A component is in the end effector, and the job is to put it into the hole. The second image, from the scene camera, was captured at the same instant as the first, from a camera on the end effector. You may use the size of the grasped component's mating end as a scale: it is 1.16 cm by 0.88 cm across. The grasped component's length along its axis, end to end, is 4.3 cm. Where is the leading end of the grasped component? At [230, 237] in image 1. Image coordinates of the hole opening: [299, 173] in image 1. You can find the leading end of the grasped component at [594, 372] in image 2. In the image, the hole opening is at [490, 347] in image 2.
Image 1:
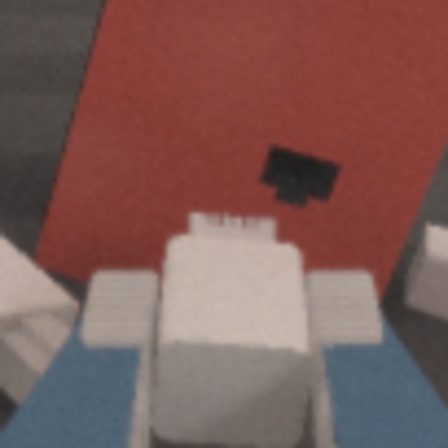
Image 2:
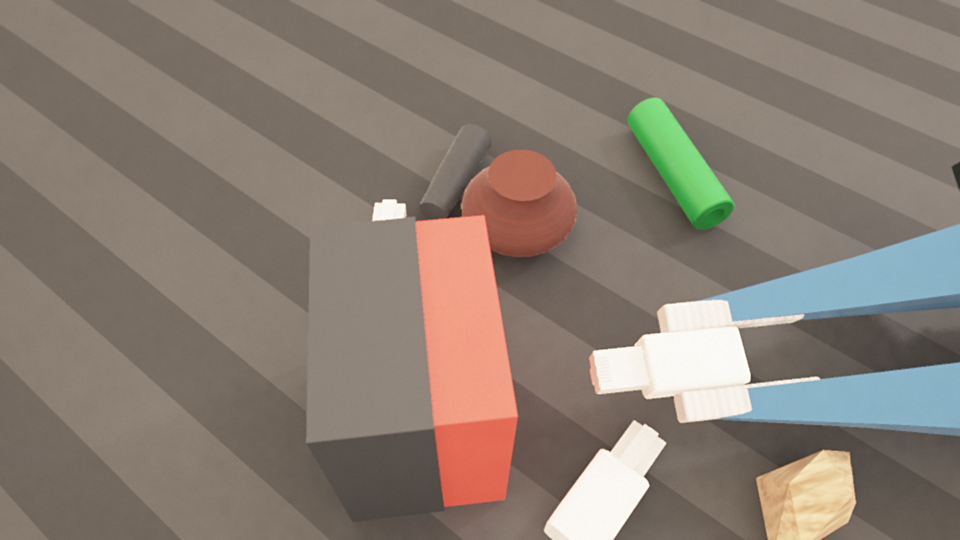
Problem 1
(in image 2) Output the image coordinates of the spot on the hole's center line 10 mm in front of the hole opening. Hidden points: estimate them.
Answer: [523, 343]
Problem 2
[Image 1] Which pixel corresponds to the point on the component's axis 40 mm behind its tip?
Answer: [230, 380]
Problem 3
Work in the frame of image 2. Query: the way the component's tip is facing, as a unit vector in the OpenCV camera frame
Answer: [-0.99, 0.10, -0.06]
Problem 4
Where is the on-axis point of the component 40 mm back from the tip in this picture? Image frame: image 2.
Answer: [724, 358]
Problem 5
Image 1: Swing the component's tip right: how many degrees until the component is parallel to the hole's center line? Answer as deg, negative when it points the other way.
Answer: 0
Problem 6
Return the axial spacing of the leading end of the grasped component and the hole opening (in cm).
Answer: 2.97 cm
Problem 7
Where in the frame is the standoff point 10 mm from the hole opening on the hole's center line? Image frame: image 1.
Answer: [303, 197]
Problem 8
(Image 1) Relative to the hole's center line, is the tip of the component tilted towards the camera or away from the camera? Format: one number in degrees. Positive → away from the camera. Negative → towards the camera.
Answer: 0
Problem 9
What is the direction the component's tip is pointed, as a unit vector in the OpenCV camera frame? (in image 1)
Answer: [0.00, -0.44, 0.90]
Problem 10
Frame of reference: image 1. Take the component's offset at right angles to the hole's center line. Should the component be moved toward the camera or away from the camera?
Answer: away from the camera
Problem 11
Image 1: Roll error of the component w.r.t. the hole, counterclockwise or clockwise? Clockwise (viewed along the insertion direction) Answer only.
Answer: counterclockwise
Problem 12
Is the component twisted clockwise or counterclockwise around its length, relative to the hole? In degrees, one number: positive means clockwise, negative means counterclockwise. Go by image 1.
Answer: -13
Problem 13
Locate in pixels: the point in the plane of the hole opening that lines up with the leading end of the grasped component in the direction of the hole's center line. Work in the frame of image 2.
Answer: [495, 383]
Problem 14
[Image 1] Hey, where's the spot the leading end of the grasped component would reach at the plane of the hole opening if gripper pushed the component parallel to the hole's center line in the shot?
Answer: [230, 163]
